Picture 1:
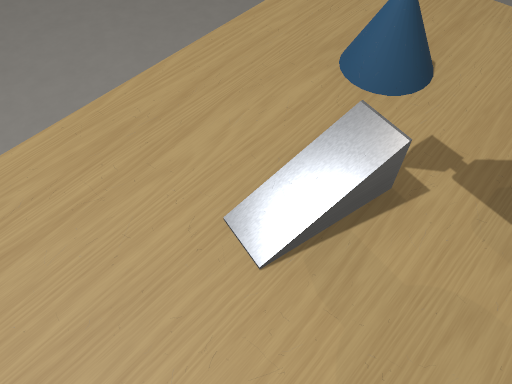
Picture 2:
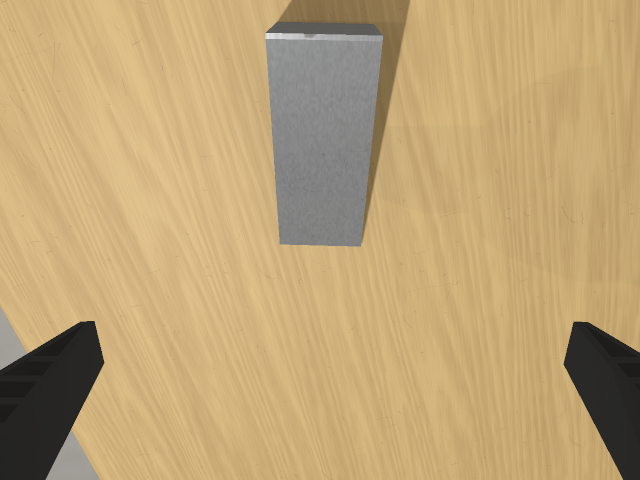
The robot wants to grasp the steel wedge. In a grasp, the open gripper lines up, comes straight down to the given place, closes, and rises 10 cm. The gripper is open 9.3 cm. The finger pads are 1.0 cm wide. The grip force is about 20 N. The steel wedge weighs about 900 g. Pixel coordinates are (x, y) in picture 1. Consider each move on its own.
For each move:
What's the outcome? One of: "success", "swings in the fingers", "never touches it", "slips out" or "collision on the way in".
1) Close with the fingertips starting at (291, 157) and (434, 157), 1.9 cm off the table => slips out
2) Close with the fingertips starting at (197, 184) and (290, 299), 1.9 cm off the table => never touches it
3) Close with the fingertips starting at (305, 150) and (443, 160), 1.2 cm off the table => slips out
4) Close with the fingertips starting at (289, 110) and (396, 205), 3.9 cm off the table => never touches it
